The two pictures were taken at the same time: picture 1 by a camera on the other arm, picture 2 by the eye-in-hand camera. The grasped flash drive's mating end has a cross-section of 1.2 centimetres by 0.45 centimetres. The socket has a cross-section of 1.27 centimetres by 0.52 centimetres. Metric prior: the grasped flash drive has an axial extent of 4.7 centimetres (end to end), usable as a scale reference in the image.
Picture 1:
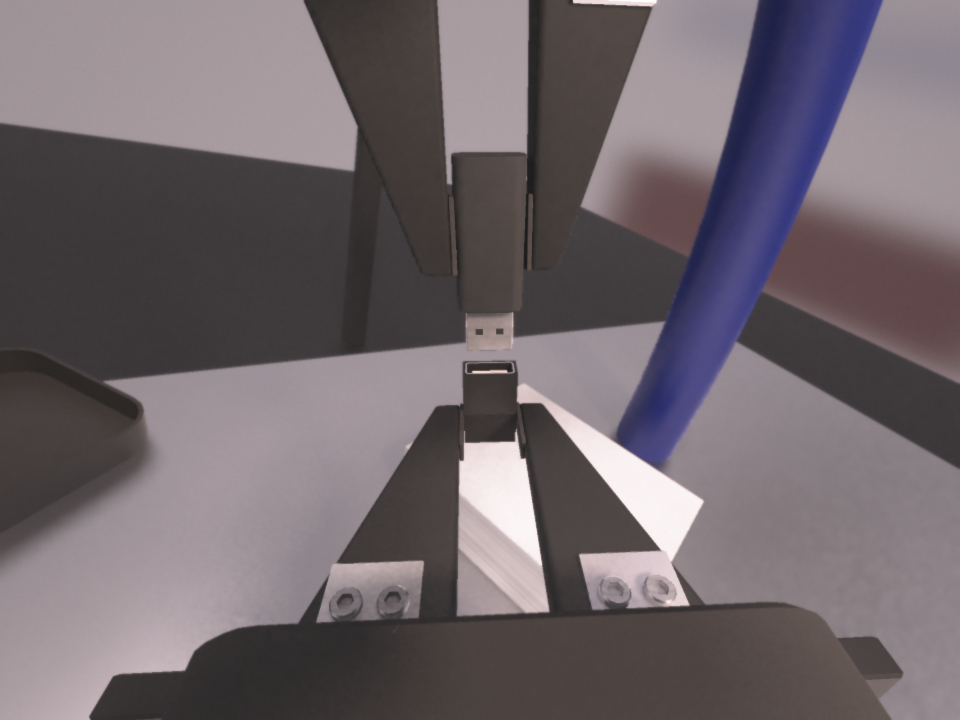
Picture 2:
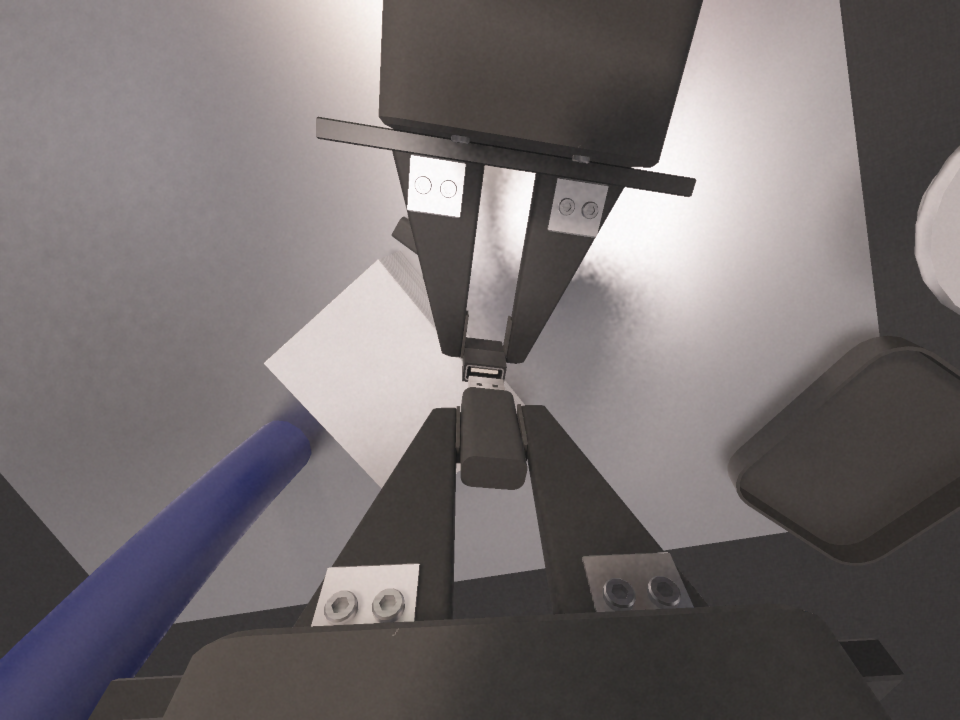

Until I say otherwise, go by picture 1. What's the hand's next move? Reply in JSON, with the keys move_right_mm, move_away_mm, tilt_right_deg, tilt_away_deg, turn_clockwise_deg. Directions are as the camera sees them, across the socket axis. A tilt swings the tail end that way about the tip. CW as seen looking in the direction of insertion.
{"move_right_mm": 0.1, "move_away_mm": 0.0, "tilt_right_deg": 0, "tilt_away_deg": 0, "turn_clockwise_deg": 0}
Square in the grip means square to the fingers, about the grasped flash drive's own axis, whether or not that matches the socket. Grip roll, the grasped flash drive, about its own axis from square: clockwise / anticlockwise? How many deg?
clockwise, 8.7°
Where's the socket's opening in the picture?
(489, 367)
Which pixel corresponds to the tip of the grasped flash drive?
(489, 346)
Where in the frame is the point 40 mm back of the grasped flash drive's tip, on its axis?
(489, 189)
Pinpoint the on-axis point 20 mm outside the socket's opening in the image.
(490, 301)
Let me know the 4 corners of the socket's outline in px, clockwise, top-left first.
(466, 363), (511, 362), (513, 372), (466, 373)
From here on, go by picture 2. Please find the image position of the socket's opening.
(484, 374)
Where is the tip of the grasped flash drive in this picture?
(485, 383)
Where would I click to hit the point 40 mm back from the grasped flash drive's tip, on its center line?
(492, 455)
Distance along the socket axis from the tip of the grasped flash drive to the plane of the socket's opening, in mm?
6.8 mm
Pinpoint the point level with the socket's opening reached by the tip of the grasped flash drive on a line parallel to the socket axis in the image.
(484, 374)
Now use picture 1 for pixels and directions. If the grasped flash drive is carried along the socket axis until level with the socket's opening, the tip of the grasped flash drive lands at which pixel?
(489, 367)
